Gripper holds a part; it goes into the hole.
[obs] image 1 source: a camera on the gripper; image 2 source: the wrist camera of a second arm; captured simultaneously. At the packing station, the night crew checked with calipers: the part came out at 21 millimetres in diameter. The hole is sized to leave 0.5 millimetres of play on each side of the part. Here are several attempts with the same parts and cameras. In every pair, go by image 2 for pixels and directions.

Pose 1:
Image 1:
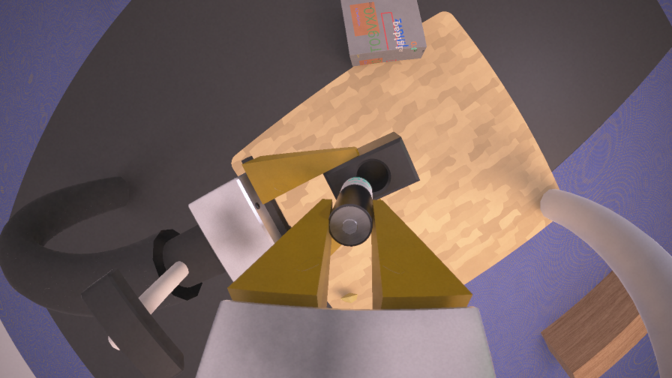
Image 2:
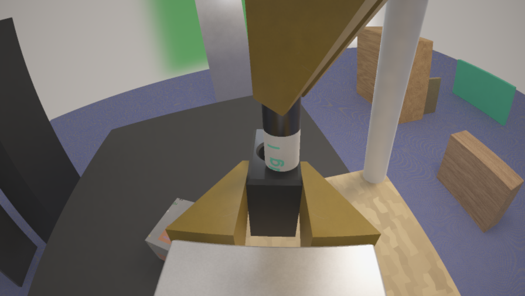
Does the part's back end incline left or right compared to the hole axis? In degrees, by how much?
2.1 degrees left
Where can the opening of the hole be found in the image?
[274, 150]
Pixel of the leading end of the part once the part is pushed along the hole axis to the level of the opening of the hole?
[281, 164]
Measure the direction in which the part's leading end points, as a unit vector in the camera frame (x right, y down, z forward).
[0.05, 0.79, 0.61]

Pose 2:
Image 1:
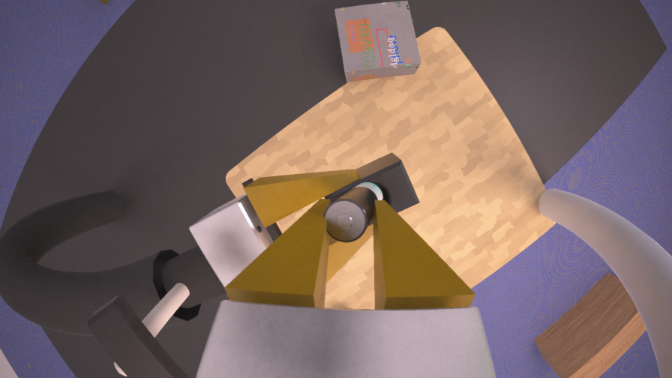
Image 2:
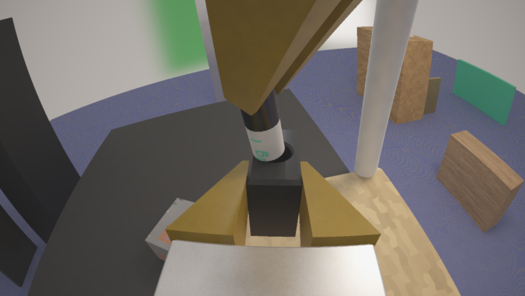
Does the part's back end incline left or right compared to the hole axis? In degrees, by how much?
9.1 degrees left
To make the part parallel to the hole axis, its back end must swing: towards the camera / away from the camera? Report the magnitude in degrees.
7.8 degrees away
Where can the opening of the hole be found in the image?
[274, 150]
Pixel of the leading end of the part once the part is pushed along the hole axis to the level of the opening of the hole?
[268, 153]
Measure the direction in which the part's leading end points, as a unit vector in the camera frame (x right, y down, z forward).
[0.18, 0.70, 0.70]
